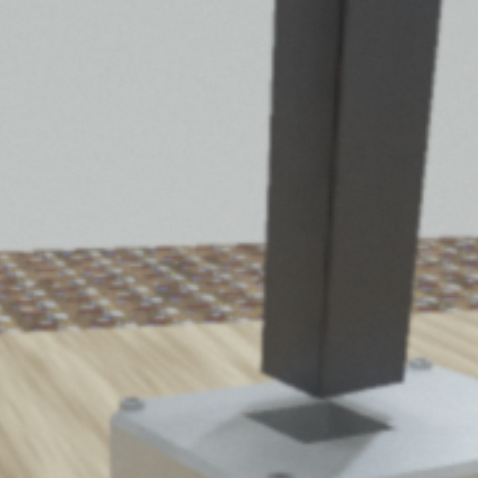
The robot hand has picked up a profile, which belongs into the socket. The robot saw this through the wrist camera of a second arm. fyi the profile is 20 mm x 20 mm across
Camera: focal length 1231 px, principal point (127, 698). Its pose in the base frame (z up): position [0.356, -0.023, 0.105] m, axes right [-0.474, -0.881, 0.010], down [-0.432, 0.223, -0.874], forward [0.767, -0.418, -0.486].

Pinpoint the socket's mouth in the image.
(318, 421)

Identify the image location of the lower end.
(331, 376)

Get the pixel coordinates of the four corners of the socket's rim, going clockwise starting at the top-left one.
(240, 414), (330, 400), (398, 428), (304, 444)

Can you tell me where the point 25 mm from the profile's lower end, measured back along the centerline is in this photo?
(340, 236)

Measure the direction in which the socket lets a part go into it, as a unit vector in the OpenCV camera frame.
[-0.01, 0.87, 0.49]

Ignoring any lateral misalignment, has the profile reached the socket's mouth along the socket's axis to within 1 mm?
No

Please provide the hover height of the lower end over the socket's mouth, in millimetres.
5.0

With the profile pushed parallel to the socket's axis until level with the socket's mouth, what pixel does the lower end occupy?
(329, 403)

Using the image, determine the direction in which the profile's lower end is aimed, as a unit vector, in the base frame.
[0.02, -0.04, -1.00]

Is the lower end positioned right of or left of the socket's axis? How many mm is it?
1.7 mm right

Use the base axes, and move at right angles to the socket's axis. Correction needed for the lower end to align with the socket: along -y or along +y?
+y

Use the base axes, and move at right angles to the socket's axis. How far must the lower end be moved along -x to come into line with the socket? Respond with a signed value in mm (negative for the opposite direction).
8.7

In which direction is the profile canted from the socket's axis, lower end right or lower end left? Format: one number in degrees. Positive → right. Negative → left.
1

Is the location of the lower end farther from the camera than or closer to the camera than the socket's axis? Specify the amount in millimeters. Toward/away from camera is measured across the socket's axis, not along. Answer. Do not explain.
12.3 mm farther

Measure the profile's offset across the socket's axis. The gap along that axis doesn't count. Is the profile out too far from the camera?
Yes

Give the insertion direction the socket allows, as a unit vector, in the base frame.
[0.00, 0.00, -1.00]

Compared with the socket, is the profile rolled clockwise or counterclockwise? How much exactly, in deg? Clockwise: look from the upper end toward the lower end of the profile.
0°

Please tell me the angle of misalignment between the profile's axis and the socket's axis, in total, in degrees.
3
